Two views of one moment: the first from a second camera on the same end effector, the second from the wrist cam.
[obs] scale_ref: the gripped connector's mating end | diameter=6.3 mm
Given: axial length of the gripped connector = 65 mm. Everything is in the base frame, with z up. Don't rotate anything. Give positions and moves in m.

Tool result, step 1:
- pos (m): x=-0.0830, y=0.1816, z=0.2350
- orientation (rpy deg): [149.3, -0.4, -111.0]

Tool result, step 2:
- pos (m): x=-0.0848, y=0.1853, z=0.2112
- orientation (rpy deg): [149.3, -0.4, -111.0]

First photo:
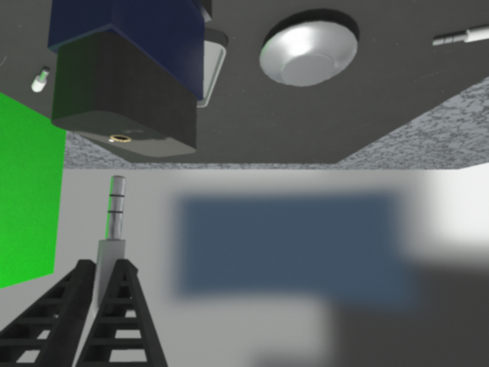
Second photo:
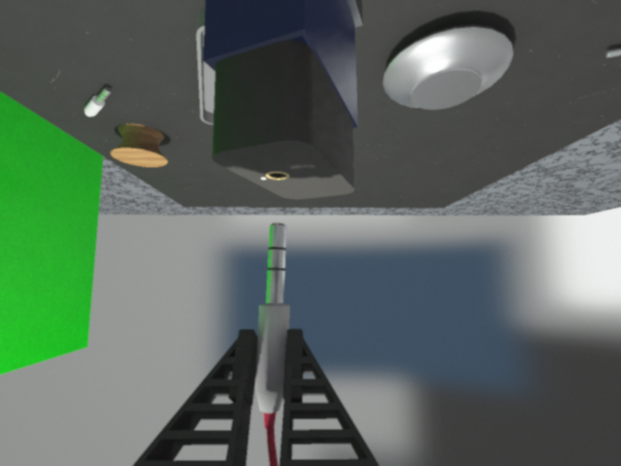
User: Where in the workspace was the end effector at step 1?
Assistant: x=-0.0830, y=0.1816, z=0.2350
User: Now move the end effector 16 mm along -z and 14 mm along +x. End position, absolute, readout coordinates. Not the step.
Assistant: x=-0.0708, y=0.1853, z=0.1952
